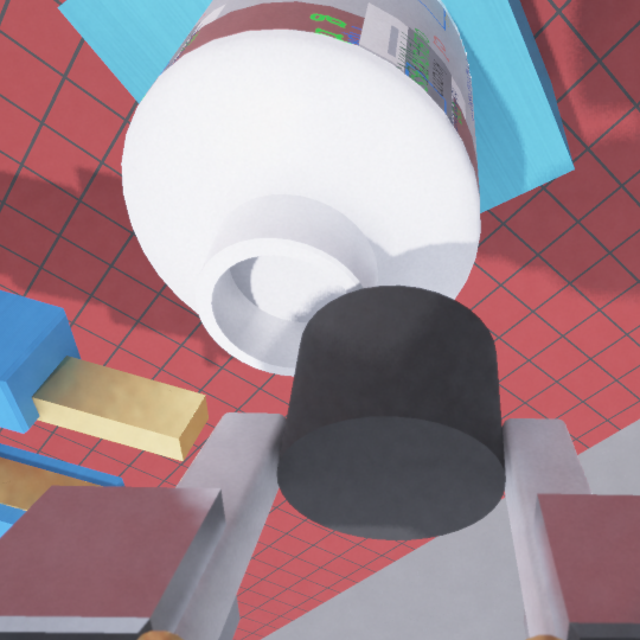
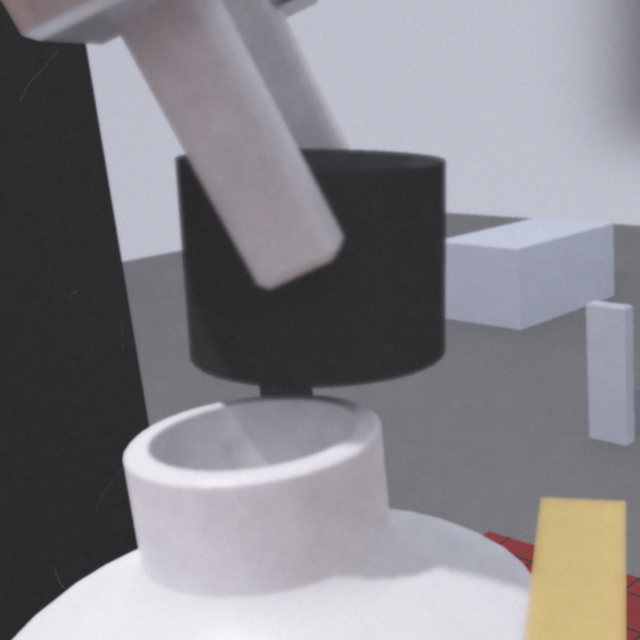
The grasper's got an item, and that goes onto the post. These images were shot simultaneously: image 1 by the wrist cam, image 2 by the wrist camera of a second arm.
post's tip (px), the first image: (285, 316)
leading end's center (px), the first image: (398, 360)
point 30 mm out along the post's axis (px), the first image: (257, 430)
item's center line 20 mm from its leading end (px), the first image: (394, 440)
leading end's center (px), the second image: (320, 351)
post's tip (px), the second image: (255, 432)
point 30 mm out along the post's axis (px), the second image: (226, 214)
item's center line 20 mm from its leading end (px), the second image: (316, 225)
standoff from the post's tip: 5 mm
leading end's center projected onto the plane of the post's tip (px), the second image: (323, 380)
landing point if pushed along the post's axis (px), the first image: (399, 344)
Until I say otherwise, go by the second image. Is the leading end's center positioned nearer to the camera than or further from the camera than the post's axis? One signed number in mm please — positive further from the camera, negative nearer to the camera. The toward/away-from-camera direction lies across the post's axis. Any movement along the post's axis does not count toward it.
+21
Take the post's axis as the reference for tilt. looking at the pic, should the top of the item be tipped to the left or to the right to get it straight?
left
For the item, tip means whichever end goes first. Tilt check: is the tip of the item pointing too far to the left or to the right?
left
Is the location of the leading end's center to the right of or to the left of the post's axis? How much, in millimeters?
11 mm right
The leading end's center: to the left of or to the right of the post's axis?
right
